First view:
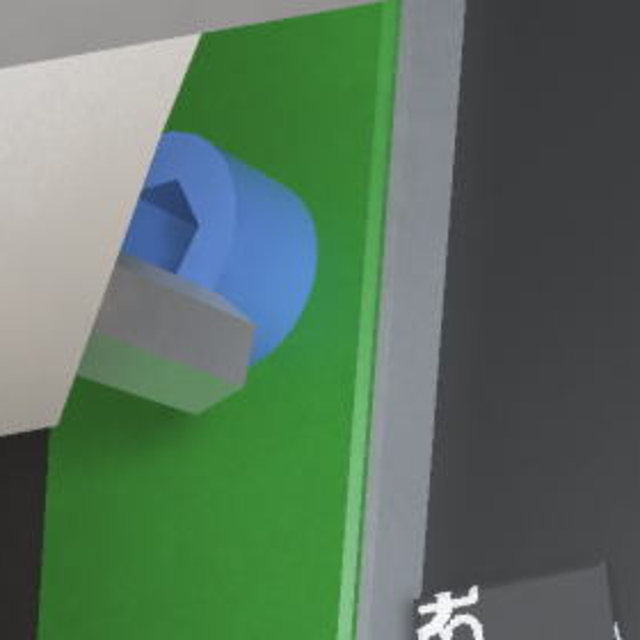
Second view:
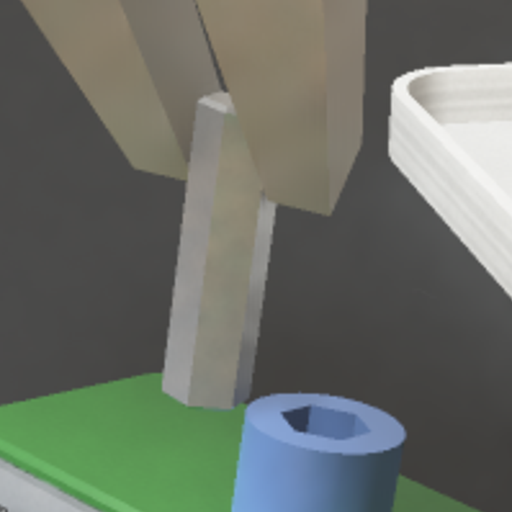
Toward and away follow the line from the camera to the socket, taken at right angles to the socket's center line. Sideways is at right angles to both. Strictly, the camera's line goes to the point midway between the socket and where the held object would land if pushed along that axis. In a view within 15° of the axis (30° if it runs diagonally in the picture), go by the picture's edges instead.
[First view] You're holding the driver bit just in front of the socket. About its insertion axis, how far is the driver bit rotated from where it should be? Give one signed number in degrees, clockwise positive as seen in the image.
-20°

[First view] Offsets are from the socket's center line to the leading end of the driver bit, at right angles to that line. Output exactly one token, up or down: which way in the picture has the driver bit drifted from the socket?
down

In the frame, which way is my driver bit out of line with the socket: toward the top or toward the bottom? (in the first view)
bottom

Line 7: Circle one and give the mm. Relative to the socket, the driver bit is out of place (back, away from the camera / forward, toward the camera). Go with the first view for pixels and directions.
Forward, toward the camera, 12.1 mm

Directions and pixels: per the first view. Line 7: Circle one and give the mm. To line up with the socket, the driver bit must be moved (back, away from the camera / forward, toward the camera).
Back, away from the camera, 12.1 mm
